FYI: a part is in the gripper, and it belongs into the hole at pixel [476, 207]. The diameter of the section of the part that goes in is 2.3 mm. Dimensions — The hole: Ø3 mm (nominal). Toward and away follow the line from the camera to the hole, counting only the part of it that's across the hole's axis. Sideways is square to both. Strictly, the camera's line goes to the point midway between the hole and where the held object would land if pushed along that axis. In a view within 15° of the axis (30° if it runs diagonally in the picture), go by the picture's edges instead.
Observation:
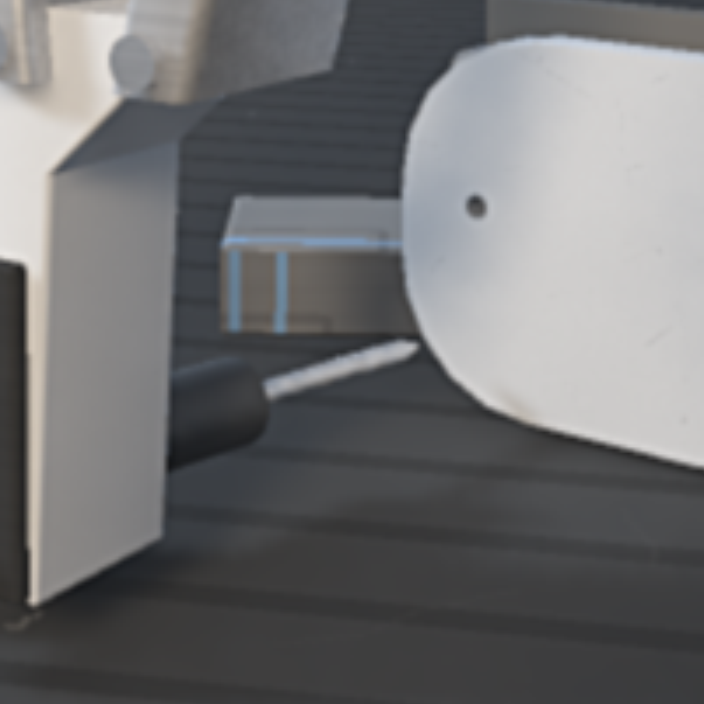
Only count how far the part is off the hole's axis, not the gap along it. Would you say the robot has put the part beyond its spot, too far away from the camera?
Yes
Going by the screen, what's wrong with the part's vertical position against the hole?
It's low
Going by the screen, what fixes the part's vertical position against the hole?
Bring it higher
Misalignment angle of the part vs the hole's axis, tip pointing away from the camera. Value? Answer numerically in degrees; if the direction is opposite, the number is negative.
-2
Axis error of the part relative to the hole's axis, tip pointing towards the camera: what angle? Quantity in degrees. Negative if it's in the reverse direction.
2
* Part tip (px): [417, 345]
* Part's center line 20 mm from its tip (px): [308, 379]
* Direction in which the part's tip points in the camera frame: [0.62, -0.05, 0.78]
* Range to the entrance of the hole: 23.4 cm
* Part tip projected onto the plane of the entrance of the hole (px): [442, 335]
